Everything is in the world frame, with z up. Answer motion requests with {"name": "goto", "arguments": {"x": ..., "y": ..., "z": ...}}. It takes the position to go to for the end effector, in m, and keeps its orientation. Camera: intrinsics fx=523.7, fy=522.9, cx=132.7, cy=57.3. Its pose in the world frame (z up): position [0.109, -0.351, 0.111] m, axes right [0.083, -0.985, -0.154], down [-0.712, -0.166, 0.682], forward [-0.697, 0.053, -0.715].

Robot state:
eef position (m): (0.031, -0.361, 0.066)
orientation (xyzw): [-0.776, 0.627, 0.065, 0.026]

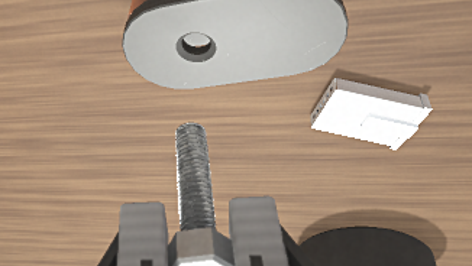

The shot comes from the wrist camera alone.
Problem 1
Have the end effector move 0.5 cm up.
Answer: {"name": "goto", "arguments": {"x": 0.031, "y": -0.361, "z": 0.071}}
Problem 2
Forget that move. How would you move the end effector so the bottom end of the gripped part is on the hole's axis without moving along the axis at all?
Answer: {"name": "goto", "arguments": {"x": 0.029, "y": -0.361, "z": 0.066}}
